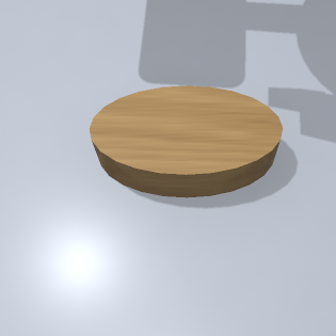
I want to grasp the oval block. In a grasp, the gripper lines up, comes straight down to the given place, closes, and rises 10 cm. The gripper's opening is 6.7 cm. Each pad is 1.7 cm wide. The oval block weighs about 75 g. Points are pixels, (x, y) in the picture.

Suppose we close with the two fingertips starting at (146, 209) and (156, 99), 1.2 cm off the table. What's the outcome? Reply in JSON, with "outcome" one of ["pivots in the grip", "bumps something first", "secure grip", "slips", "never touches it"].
{"outcome": "secure grip"}
